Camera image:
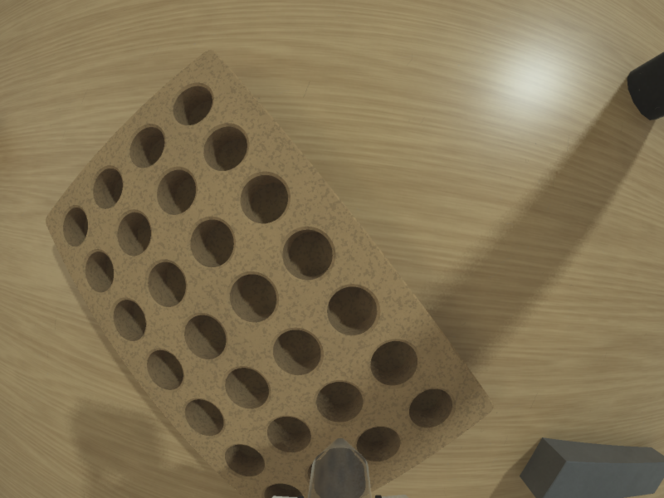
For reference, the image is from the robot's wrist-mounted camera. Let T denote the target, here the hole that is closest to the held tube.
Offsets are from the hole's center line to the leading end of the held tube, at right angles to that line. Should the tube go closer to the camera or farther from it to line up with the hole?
Closer
